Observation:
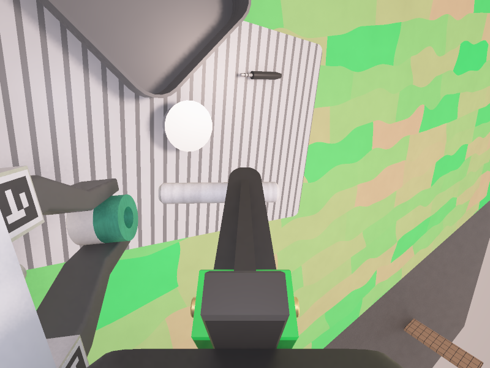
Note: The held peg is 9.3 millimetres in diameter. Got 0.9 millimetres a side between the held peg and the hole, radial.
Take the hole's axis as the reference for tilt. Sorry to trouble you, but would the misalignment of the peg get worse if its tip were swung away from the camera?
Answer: No
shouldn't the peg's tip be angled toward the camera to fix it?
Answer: no
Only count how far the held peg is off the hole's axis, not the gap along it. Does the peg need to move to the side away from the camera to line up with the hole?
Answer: Yes
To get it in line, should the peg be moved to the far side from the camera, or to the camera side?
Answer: To the far side from the camera, 17.9 mm.
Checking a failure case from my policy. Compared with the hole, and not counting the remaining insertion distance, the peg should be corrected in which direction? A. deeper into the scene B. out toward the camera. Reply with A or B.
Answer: A
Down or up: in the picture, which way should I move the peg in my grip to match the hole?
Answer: down
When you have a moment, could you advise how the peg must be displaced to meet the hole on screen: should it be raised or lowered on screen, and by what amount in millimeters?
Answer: Lowered, 9.9 mm
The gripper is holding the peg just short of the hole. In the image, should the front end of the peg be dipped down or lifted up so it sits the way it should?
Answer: down
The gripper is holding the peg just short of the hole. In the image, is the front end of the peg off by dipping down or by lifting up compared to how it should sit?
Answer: up
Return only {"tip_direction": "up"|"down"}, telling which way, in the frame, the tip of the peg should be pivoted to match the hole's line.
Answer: {"tip_direction": "down"}
